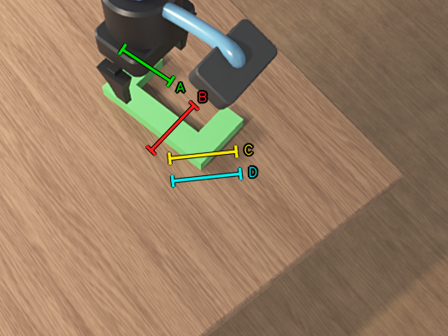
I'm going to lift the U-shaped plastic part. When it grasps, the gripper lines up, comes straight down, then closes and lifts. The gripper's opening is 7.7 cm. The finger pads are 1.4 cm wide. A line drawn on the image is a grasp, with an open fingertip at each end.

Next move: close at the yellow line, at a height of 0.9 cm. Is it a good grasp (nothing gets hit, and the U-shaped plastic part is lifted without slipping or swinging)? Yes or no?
No
